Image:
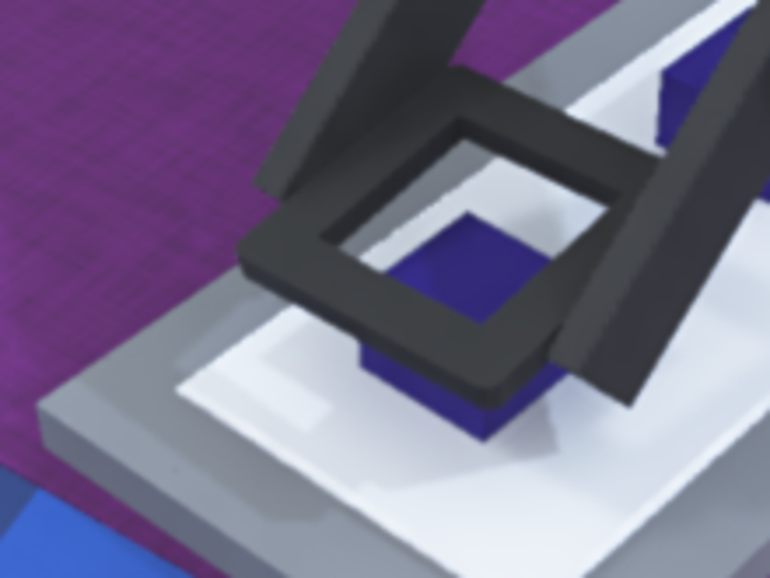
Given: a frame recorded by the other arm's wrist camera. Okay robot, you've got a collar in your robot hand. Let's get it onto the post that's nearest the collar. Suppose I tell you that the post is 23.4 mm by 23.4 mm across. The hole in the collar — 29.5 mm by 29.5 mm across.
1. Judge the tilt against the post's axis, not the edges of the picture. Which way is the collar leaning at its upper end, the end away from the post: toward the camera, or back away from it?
Toward the camera
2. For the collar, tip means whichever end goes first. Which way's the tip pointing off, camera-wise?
Away from the camera.
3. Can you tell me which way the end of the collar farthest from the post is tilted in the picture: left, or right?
Left
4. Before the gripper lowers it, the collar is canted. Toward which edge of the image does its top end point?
Left
